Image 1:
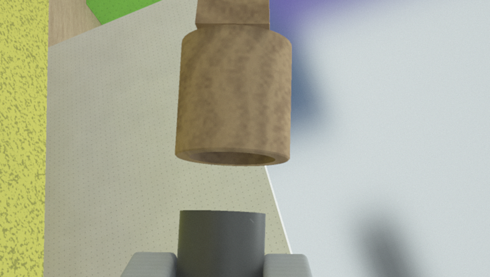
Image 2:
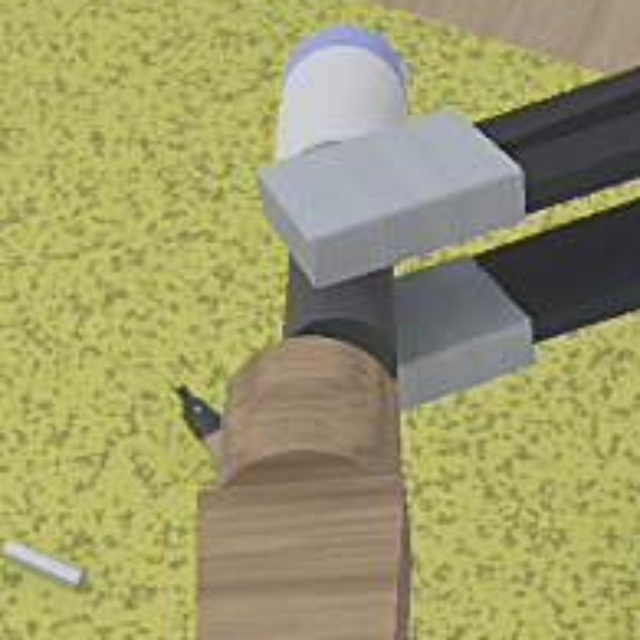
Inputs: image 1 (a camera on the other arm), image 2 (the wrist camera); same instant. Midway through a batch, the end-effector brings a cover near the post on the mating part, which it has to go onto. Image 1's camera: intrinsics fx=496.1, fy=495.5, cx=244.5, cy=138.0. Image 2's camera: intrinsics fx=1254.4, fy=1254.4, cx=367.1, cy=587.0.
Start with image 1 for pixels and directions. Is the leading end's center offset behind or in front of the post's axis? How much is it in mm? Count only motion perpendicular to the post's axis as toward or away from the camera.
Behind, 3.4 mm
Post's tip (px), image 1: (222, 212)
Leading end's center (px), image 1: (232, 158)
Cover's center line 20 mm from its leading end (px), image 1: (236, 67)
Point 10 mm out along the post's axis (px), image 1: (225, 162)
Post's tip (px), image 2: (339, 368)
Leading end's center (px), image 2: (312, 410)
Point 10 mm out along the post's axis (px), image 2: (338, 409)
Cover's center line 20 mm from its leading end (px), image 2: (308, 503)
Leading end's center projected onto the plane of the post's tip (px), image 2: (314, 364)
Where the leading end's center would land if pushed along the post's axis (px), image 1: (230, 213)
